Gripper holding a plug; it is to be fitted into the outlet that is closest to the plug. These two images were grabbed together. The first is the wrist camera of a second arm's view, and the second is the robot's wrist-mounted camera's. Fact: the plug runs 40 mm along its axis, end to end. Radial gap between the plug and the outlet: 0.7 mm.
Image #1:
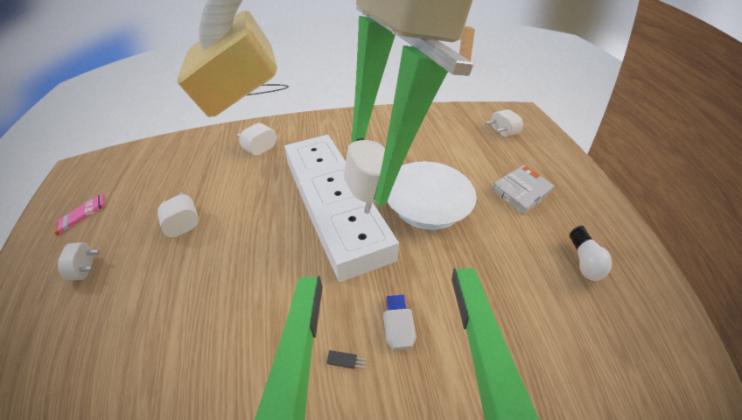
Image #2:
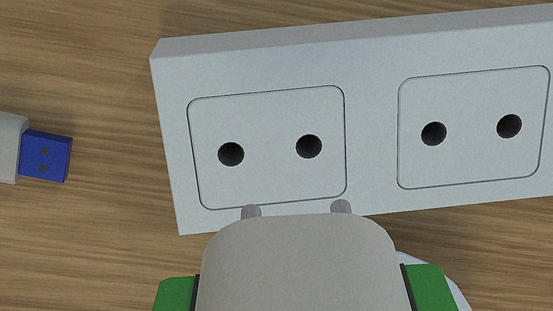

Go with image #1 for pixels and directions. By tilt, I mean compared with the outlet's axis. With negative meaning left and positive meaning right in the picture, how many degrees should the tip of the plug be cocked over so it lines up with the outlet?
10°

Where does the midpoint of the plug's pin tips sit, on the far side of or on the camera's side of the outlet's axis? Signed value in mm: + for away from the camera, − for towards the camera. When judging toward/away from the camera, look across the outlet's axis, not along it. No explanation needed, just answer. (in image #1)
5.4

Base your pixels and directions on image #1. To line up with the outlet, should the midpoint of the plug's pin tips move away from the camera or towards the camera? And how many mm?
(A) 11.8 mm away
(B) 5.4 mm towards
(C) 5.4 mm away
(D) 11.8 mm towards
B

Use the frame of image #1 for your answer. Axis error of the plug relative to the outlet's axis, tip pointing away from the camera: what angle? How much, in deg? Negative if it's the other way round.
1

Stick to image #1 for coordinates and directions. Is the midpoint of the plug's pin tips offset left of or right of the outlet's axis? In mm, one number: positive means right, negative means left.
3.7

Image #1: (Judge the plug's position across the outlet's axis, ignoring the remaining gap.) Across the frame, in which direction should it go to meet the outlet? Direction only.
left

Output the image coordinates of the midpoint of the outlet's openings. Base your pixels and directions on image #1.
(357, 227)

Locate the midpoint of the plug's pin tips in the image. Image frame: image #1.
(361, 202)

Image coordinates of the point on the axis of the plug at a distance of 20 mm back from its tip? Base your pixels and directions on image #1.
(366, 180)

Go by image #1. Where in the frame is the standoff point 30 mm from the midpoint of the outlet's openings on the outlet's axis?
(355, 197)

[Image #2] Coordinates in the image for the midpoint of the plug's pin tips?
(295, 208)

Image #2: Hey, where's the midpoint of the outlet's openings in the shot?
(270, 150)

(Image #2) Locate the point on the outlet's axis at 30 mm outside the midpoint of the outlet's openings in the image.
(280, 211)

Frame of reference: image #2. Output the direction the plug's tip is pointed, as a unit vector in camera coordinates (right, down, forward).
[-0.01, -0.54, 0.84]

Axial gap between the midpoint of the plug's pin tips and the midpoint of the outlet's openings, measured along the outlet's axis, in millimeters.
20.0 mm

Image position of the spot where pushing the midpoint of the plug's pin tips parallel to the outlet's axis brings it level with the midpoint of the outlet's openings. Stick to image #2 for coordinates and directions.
(286, 168)

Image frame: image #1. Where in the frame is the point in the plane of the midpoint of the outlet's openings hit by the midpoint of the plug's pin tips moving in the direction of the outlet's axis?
(361, 221)
